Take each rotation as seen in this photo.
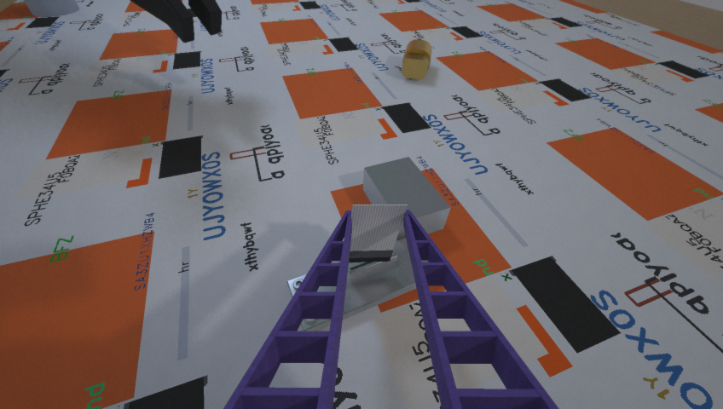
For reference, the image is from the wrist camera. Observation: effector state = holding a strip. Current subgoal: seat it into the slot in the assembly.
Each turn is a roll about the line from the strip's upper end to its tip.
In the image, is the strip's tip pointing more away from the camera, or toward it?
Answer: Away

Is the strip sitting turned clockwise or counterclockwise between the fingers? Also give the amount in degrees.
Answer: 8 deg counterclockwise
